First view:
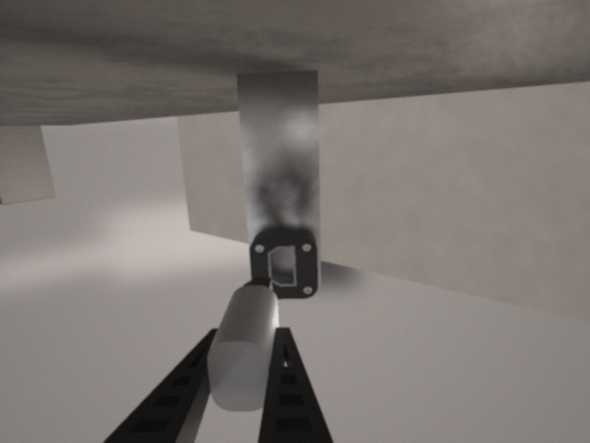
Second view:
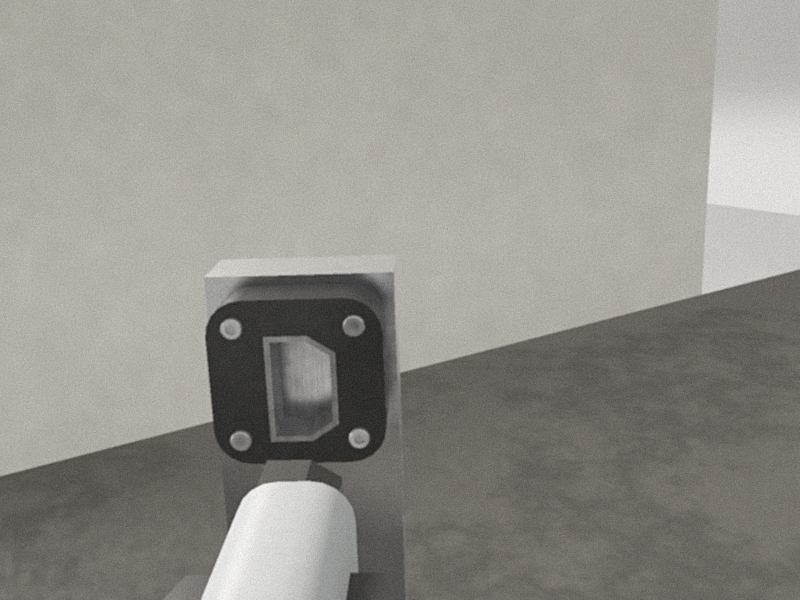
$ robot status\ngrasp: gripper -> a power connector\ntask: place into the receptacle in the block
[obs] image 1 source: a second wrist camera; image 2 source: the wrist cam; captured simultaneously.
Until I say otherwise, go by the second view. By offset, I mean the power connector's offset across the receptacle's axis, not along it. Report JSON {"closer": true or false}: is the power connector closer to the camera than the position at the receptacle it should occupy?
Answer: {"closer": false}
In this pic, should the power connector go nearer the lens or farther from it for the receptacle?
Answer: Nearer
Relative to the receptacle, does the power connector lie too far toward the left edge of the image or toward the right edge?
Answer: It lies too far toward the right edge.
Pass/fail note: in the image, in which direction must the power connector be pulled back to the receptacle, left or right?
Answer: Left
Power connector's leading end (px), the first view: (258, 299)
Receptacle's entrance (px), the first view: (282, 266)
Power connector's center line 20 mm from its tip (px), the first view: (251, 328)
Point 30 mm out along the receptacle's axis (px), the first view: (278, 293)
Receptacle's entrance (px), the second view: (302, 389)
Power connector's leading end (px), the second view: (307, 517)
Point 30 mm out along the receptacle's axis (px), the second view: (278, 454)
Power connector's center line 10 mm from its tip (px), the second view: (299, 552)
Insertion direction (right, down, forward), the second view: [0.02, -0.26, 0.97]
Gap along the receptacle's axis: 43 mm
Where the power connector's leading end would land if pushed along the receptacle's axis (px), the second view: (334, 408)
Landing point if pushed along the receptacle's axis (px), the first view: (269, 259)
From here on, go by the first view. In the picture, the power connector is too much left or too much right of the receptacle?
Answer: Too much left
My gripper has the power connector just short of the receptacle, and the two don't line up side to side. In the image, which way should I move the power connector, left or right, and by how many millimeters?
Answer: Right, 7 mm
